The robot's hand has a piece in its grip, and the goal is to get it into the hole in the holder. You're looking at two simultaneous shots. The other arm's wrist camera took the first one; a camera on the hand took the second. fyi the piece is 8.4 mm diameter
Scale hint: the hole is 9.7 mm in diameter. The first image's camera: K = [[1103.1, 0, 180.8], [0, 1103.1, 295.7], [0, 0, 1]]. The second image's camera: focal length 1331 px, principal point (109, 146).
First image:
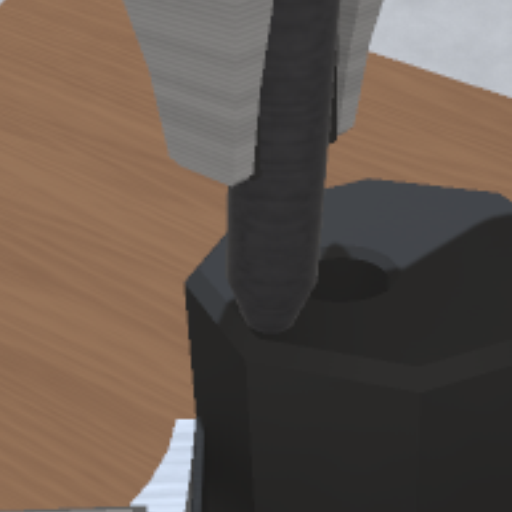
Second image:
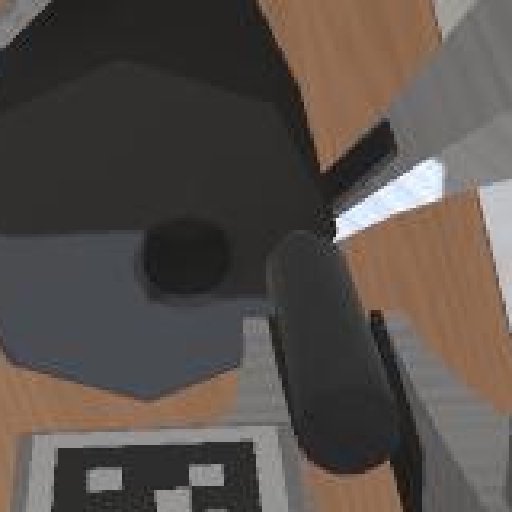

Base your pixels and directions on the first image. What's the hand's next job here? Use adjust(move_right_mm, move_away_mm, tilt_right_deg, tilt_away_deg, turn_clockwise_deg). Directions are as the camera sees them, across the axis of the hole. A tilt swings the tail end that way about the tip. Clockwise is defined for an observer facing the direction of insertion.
adjust(7.1, 9.6, -5, 5, 0)
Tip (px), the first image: (269, 317)
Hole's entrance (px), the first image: (340, 272)
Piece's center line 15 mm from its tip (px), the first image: (276, 179)
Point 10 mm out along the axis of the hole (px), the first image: (340, 183)
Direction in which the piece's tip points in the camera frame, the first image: [0.00, 0.81, 0.58]
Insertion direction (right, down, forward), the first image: [0.08, 0.86, 0.51]
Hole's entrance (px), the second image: (187, 263)
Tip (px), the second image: (300, 251)
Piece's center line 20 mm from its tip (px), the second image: (326, 344)
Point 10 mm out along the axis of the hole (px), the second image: (191, 317)
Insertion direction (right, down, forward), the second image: [0.01, -0.46, 0.89]
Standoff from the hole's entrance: 0.7 mm
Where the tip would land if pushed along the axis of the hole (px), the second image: (299, 247)
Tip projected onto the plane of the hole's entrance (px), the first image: (269, 324)
